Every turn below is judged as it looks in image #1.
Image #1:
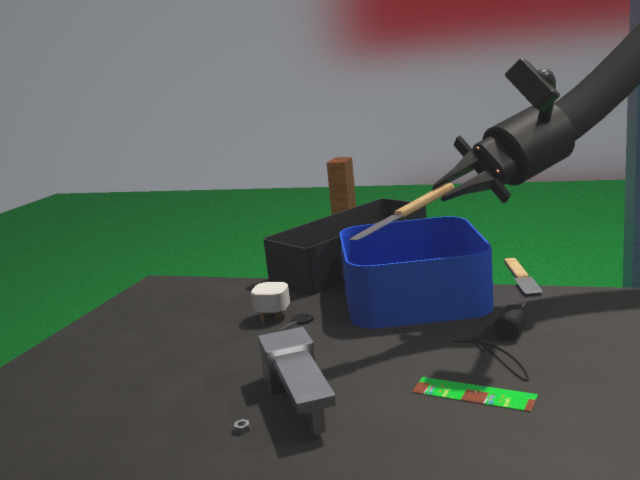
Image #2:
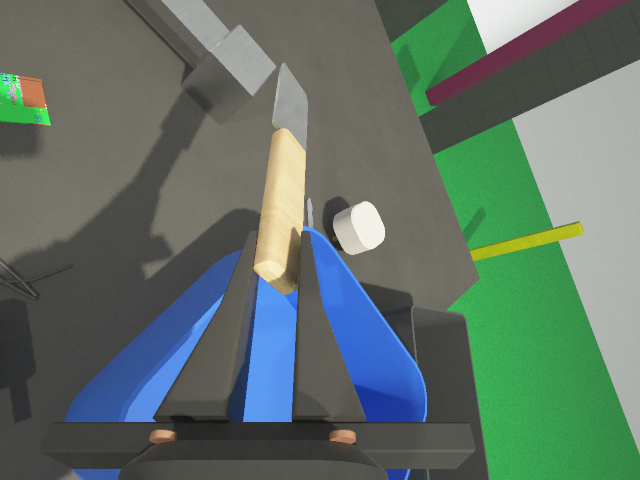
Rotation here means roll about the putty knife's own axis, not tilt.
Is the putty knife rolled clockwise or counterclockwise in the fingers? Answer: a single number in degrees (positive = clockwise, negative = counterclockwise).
31
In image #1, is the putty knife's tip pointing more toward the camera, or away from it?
Toward
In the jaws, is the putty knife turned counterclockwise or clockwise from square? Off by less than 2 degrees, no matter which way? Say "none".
Clockwise
